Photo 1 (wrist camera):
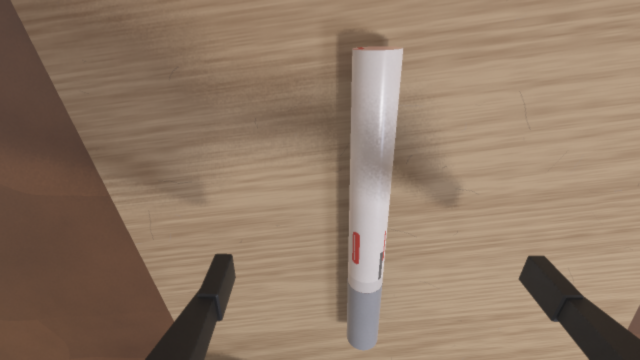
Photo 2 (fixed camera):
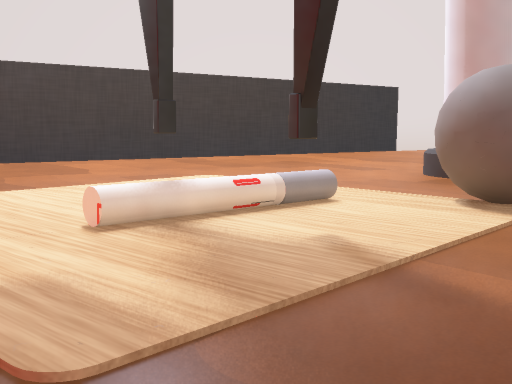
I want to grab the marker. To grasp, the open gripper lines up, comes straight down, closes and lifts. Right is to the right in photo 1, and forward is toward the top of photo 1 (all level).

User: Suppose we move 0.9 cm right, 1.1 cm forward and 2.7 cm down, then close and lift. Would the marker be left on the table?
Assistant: No
